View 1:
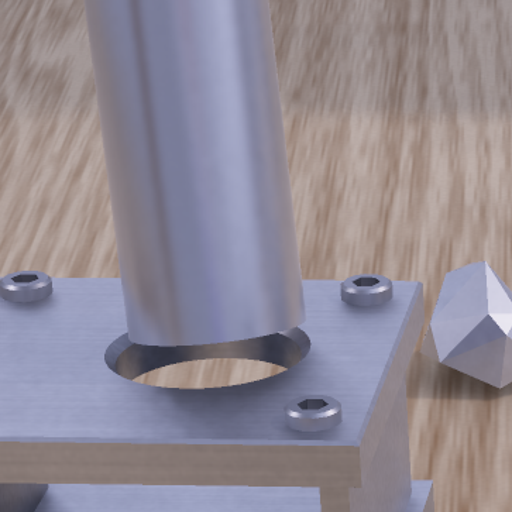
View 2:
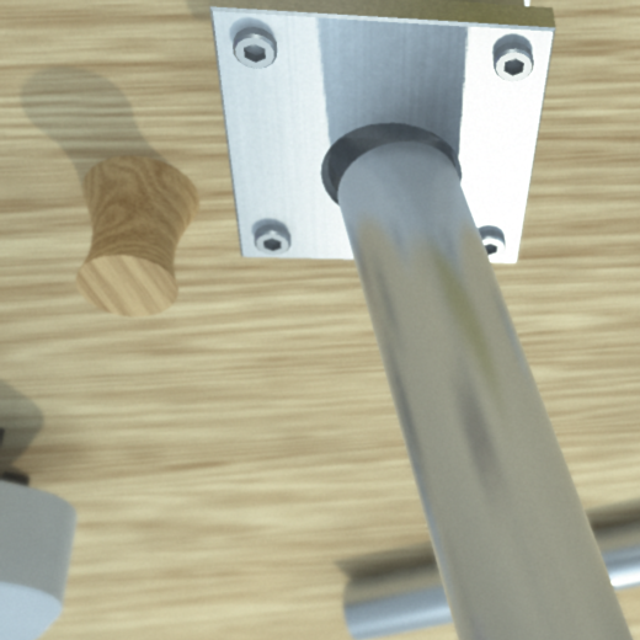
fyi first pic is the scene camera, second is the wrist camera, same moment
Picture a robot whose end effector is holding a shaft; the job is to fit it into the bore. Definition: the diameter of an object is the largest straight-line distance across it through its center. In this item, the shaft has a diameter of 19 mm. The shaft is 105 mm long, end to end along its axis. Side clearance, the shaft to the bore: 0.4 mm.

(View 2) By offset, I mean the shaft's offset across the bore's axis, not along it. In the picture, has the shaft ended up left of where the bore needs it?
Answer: No
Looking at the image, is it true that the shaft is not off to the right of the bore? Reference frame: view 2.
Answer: No
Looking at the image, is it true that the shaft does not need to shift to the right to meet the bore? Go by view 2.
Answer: Yes
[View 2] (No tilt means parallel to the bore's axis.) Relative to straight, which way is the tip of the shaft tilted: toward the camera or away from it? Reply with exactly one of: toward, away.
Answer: away
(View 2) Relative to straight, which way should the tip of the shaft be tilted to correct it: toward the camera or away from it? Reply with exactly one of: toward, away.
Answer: toward
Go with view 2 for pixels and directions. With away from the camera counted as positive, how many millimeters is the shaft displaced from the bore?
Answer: 1.1 mm
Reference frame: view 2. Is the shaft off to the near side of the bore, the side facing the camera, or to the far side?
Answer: far
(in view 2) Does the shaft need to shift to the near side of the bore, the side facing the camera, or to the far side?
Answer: near
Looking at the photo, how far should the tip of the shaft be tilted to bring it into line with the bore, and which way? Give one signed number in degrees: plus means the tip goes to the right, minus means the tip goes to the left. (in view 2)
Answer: 11°
